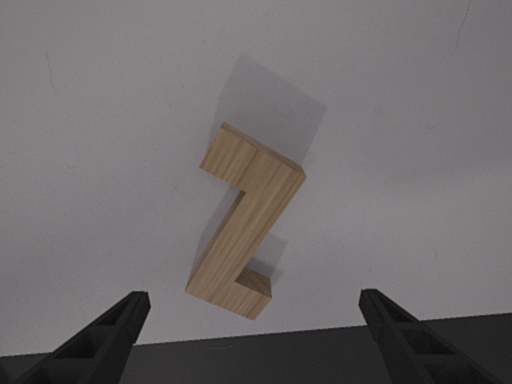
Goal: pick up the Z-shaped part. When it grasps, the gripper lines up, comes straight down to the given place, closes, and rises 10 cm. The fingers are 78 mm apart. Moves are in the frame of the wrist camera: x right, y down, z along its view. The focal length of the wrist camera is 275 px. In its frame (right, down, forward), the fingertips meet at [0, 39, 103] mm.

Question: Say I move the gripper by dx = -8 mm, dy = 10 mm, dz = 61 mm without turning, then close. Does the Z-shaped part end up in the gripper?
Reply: Yes

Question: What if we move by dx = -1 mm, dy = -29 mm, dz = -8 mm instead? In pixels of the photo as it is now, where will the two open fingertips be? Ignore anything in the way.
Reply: [138, 222] and [366, 220]

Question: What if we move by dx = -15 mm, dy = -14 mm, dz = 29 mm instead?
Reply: [142, 245] and [306, 243]

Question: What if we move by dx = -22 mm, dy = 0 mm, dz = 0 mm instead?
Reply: [89, 298] and [299, 296]

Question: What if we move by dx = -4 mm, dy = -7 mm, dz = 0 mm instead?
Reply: [138, 279] and [347, 277]

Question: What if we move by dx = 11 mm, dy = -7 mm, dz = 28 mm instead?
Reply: [196, 261] and [360, 260]

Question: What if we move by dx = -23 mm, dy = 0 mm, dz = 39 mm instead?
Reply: [134, 269] and [285, 267]

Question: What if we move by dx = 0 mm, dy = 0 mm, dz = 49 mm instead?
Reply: [184, 264] and [326, 263]

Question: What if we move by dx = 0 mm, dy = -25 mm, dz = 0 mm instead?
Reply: [150, 232] and [359, 230]
